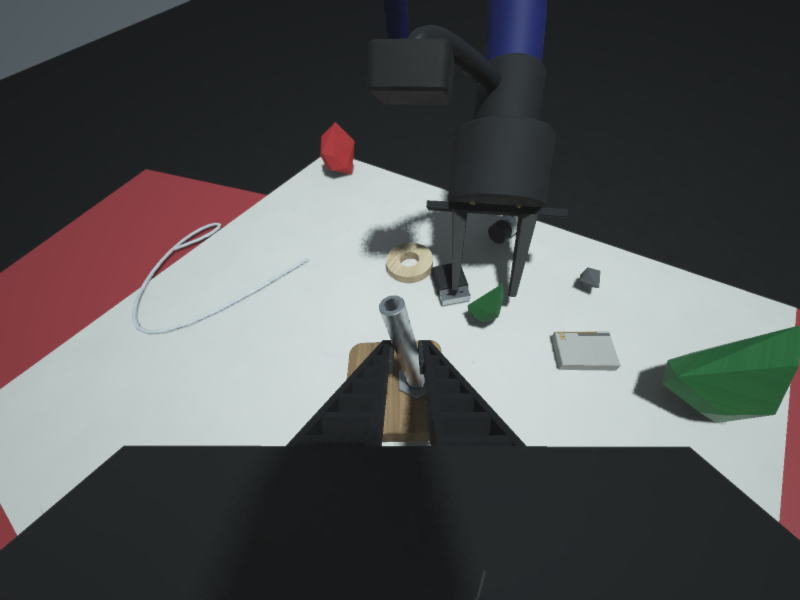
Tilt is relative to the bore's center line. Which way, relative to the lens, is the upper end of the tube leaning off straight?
Away from the lens
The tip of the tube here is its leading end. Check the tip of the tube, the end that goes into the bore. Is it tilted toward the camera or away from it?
Toward the camera
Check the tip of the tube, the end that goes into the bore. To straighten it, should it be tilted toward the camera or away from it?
Away from it
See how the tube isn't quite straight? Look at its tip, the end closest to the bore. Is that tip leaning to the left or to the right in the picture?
Right
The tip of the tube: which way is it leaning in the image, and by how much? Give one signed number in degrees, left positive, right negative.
-5°
